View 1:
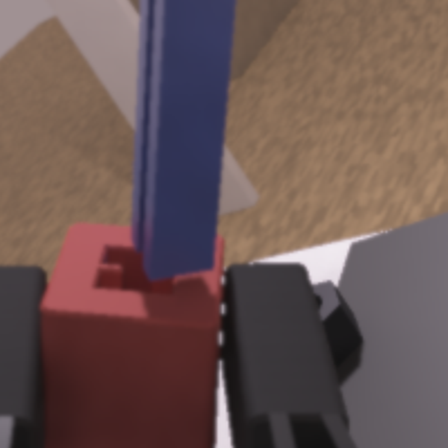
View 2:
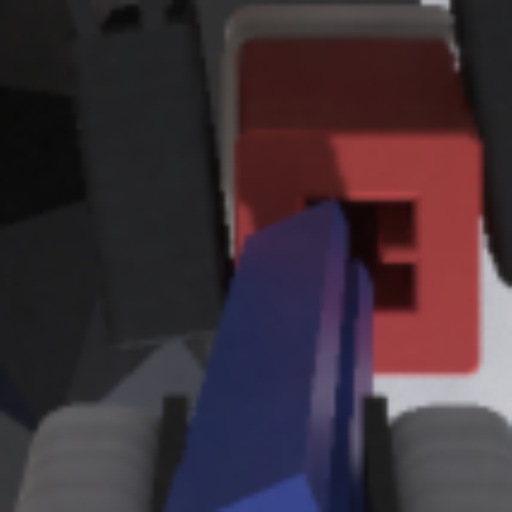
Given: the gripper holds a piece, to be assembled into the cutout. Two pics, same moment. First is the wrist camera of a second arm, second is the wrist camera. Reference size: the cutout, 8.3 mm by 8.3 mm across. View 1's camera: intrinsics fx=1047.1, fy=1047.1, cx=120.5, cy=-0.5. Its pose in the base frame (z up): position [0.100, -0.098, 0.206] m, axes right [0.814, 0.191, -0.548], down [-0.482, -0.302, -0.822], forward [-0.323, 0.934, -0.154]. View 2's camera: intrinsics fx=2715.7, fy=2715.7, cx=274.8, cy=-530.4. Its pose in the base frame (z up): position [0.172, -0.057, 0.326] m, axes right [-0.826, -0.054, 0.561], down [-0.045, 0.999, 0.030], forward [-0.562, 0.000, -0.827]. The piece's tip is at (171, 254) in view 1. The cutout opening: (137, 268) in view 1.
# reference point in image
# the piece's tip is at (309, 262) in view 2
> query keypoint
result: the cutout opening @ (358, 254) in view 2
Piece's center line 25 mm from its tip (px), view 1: (183, 52)
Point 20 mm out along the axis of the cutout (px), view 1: (139, 102)
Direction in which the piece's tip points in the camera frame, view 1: [-0.03, 0.91, 0.41]
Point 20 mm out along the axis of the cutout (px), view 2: (367, 339)
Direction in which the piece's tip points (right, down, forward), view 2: [0.04, 0.11, 0.99]
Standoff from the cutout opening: 2.2 mm
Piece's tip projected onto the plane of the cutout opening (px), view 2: (309, 254)
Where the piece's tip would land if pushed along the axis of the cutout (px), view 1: (171, 271)
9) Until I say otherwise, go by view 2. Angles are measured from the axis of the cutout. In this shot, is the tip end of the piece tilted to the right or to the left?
It's tilted to the right.
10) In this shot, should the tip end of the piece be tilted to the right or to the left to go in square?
It should be tilted to the left.
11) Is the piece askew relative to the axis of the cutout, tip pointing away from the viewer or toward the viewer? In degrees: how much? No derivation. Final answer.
Away, 6.4°
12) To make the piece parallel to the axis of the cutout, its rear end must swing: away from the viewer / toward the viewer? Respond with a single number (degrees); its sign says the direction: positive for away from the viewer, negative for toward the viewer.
+6.4
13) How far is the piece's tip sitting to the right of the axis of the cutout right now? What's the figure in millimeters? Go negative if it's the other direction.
-3.7
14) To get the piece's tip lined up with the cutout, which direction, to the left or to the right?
Right
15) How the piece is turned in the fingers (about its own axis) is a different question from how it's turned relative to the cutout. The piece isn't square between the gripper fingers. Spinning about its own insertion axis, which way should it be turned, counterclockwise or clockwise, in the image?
clockwise
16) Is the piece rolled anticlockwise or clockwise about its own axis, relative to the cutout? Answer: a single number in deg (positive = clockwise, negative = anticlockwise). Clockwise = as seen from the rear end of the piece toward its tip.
-23.6
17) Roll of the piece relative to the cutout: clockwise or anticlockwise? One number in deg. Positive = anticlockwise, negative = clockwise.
+23.6
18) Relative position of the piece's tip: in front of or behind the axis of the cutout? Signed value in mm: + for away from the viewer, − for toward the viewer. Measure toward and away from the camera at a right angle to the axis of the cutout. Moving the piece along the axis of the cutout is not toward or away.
-0.3
